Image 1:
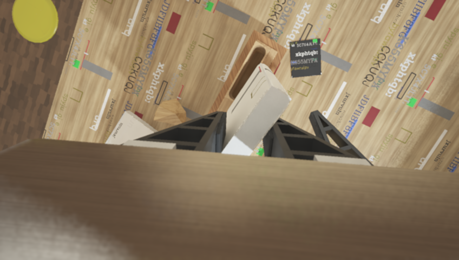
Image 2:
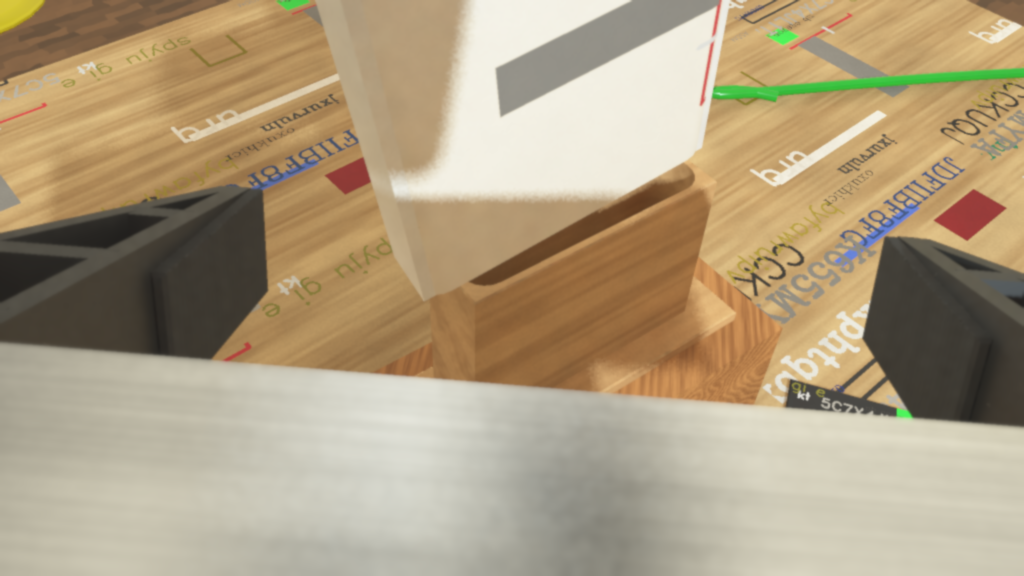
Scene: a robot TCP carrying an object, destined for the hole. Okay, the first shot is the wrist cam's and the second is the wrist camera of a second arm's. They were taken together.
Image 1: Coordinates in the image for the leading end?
(247, 92)

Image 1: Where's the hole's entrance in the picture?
(246, 73)

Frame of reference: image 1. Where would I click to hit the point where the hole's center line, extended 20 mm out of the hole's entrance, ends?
(246, 71)

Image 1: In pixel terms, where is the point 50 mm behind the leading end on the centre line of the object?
(246, 105)

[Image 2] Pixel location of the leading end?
(554, 199)

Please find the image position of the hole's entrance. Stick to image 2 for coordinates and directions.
(579, 214)

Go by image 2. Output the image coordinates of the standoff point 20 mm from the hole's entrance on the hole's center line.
(586, 148)

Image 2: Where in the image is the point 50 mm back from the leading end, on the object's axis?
(549, 14)

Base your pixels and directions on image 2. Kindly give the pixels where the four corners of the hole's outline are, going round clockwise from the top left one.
(439, 253), (664, 147), (705, 179), (477, 293)

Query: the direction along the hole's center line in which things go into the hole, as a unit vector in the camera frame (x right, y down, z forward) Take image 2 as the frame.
[-0.04, 0.68, 0.73]

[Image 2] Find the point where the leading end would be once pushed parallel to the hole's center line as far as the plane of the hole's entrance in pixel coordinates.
(547, 277)

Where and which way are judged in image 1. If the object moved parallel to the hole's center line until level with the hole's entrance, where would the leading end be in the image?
(247, 92)

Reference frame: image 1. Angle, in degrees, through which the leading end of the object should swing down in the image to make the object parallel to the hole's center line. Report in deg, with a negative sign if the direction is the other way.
13

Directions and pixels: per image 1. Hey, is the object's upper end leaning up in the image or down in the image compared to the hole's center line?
Down

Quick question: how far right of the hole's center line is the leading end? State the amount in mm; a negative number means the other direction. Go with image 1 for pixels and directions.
1.3

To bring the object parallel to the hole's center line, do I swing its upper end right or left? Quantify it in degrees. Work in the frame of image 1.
Left, 1°

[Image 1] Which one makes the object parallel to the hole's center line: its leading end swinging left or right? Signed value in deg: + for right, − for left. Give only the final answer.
1

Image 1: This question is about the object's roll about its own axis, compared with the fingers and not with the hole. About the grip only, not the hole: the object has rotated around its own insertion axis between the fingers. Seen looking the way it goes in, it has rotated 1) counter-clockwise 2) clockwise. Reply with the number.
2

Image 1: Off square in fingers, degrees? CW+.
+30°

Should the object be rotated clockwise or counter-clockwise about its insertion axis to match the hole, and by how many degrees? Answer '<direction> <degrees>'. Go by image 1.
counter-clockwise 4

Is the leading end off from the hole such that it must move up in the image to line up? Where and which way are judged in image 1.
Yes

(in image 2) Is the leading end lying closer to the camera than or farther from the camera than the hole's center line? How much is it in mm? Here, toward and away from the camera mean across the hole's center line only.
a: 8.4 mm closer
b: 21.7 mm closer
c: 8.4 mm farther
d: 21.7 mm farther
b

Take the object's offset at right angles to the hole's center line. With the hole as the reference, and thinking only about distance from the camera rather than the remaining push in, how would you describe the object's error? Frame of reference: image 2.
Closer to the camera than the target
